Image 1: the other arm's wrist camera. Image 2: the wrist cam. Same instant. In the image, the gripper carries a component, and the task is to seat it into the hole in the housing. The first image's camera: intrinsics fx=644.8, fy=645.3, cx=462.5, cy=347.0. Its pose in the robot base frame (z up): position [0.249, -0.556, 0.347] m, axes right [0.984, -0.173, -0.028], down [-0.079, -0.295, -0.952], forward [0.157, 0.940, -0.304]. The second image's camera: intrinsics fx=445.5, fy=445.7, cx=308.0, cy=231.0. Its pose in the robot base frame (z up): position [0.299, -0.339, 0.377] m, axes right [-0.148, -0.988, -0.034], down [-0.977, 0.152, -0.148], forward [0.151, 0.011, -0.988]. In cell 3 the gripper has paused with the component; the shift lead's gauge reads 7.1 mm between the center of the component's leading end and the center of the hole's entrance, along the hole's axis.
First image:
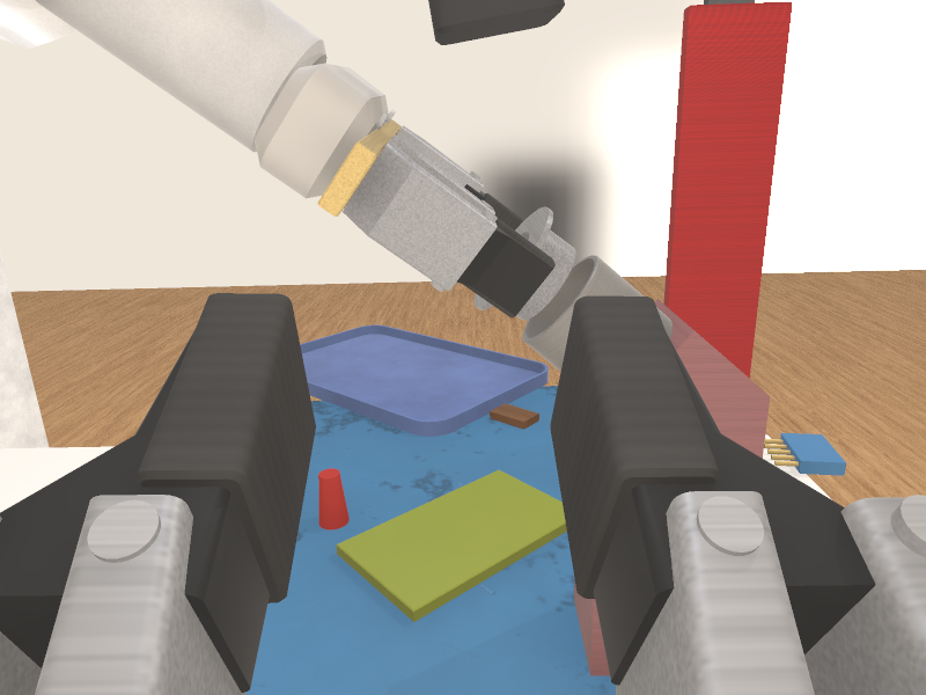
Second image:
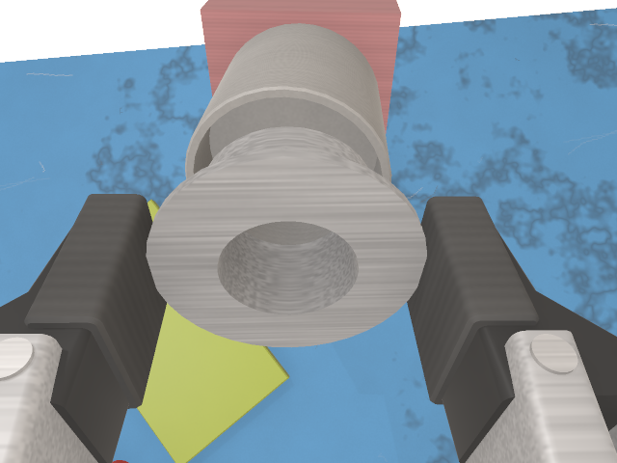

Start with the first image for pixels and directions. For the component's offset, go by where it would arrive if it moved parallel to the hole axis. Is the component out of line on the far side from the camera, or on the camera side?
On the camera side, 1 mm.
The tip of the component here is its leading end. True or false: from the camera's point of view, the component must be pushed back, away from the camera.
True
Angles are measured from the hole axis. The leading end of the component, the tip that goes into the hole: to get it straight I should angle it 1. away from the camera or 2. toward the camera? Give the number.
2
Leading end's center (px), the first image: [546, 283]
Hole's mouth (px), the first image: [558, 298]
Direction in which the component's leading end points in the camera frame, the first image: [0.81, 0.54, 0.25]
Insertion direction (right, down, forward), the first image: [0.77, 0.61, 0.18]
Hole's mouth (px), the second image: [287, 187]
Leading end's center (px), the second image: [288, 203]
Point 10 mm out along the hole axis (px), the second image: [282, 218]
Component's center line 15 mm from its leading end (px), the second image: [288, 264]
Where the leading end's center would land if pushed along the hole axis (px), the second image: [291, 181]
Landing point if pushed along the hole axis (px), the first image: [561, 295]
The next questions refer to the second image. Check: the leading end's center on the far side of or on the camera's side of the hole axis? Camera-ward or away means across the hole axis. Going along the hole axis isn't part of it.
Camera's side
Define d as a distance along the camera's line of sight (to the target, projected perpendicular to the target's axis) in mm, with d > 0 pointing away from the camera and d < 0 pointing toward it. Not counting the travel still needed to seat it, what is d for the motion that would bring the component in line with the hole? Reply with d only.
1
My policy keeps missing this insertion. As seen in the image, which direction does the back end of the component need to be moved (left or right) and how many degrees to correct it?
Left, 5 degrees
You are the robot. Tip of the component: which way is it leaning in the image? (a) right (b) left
b
